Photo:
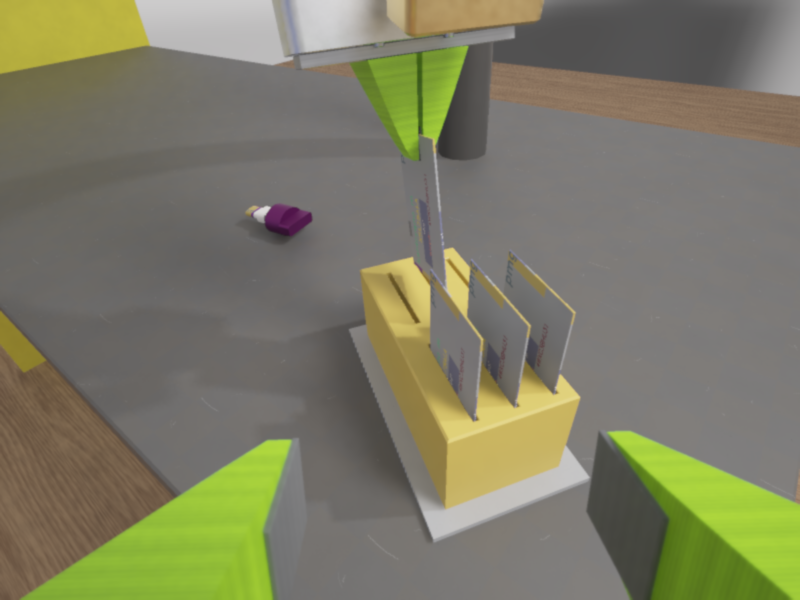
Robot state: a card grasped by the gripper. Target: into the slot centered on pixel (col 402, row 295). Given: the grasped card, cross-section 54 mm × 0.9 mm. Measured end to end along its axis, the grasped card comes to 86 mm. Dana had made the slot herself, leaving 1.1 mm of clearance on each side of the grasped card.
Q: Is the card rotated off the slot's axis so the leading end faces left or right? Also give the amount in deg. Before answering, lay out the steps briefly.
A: Leading end at x=429, y=279
50 mm back along its center line: x=421, y=199
If it were straight, that would be at x=429, y=205
The difference has a component of 7.5 px left
At about 1.81 px/mm, that's 7.5 / 1.81 = 4.1 mm
Its top leans asin(4.1 / 50) = 5° that way, so its leading end points right
Answer: 5° right
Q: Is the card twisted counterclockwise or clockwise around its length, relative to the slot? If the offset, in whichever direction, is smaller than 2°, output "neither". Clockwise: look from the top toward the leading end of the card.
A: neither
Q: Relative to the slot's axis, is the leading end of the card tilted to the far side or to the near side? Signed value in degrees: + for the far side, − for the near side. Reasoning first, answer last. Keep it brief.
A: Leading end at x=429, y=279
50 mm back along its center line: x=421, y=199
If it were straight, that would be at x=429, y=205
The difference has a component of 7.4 px to the far side
At about 0.84 px/mm, that's 7.4 / 0.84 = 8.8 mm
Its top leans asin(8.8 / 50) = 10° that way, so its leading end points to the near side
Answer: -10
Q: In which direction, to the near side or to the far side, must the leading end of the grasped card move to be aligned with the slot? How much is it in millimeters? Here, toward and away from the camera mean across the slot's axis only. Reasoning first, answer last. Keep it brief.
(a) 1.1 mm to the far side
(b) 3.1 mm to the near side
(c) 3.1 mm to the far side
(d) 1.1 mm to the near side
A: Leading end at x=429, y=279, slot at x=402, y=295
Gap along the axis ≈ 14.4 mm
Pushed straight in, it lands at x=429, y=297
Its miss has a component of 3.0 px to the near side
Scale that way ≈ 0.98 px/mm
Offset = 3.0 / 0.98 = 3.1 mm
Answer: c
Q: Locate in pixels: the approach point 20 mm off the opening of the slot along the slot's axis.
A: x=400, y=270
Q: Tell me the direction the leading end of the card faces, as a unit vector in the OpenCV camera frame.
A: [0.13, 0.87, 0.47]
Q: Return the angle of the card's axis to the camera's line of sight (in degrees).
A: 64
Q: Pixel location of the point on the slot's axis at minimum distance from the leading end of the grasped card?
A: x=401, y=277
